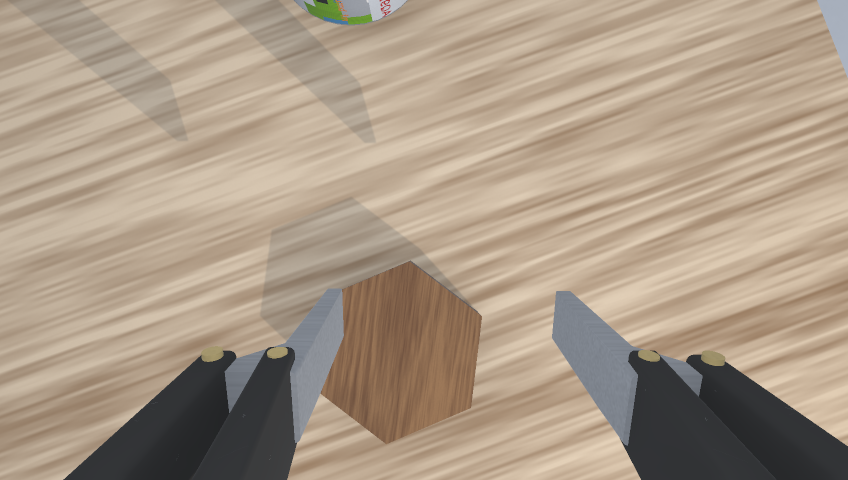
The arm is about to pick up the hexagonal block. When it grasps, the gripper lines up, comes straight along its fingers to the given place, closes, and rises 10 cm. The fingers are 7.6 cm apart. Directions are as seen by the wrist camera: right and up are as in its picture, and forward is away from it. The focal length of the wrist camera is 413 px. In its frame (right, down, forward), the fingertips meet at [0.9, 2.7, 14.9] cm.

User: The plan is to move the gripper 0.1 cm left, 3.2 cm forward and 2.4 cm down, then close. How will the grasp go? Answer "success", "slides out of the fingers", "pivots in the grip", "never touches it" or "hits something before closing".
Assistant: hits something before closing

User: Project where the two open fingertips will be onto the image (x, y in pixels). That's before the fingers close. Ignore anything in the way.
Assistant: [354, 356] and [528, 357]

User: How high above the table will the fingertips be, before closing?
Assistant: 1.7 cm

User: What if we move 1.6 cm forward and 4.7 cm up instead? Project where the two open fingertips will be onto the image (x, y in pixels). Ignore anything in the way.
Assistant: [350, 186] and [541, 188]

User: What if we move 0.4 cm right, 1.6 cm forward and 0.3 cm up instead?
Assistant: [359, 297] and [550, 299]
